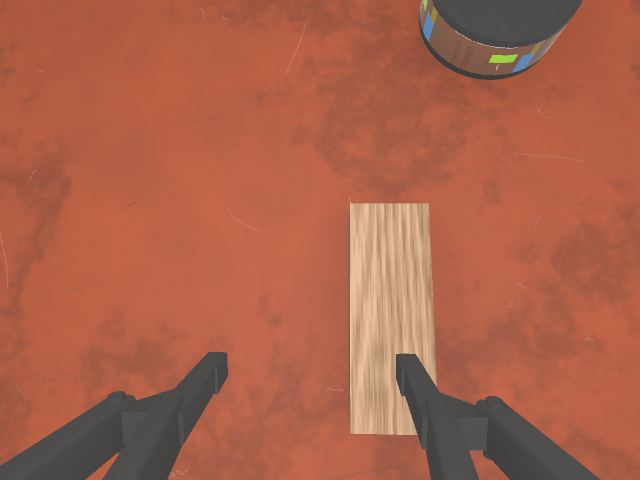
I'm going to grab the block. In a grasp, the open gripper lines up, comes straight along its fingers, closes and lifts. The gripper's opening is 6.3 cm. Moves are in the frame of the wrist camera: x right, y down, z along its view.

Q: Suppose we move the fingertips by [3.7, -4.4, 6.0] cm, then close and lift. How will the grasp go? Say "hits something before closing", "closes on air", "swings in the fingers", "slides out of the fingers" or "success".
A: success

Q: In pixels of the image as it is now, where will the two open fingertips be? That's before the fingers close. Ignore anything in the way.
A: [324, 245] and [447, 245]

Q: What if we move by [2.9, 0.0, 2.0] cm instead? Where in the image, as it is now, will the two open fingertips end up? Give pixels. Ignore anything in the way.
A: [306, 350] and [456, 351]

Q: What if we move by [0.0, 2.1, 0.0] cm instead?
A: [227, 419] and [395, 422]
